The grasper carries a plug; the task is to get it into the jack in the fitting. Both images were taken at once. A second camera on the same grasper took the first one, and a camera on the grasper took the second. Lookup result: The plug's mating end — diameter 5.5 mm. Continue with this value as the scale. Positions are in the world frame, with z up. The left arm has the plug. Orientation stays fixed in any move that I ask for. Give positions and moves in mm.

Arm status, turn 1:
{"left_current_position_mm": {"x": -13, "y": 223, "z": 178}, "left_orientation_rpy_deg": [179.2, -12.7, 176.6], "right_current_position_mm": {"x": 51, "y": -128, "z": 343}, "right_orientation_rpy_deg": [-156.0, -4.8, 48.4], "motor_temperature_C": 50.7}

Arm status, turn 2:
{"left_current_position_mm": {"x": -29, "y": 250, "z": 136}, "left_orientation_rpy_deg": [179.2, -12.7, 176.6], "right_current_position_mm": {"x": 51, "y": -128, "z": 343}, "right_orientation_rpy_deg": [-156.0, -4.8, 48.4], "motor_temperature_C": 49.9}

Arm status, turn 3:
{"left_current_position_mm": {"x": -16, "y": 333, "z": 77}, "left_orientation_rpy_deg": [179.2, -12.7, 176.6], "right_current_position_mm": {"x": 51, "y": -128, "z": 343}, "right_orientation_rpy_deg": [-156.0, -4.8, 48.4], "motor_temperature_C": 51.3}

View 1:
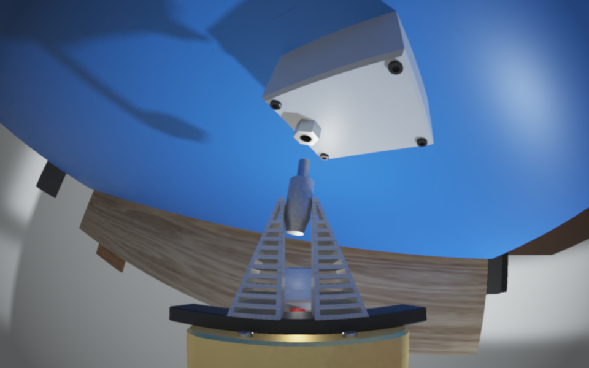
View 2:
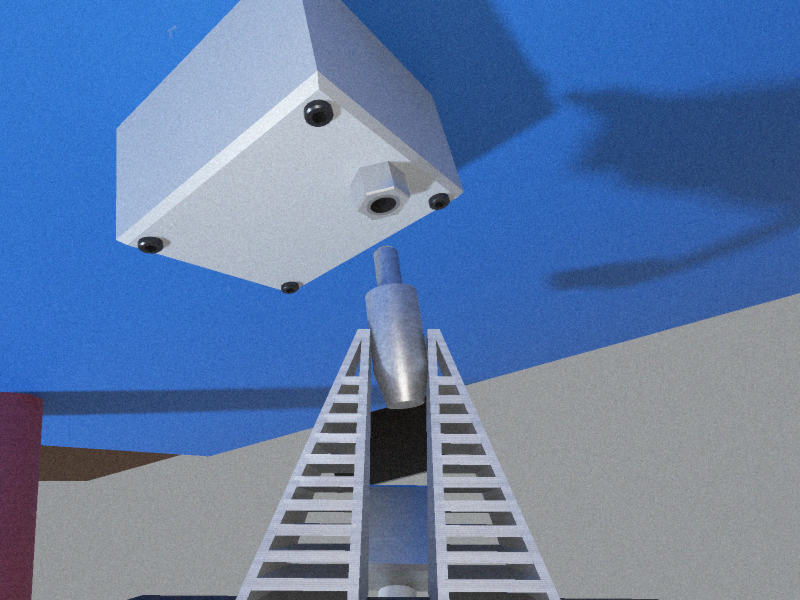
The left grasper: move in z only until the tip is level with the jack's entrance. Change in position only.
{"x": 0, "y": 0, "z": -12}

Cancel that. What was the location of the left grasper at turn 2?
{"x": -29, "y": 250, "z": 136}

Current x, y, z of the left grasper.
{"x": -16, "y": 333, "z": 77}

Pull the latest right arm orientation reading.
[-156.0, -4.8, 48.4]

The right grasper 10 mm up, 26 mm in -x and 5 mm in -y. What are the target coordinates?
{"x": 25, "y": -133, "z": 353}
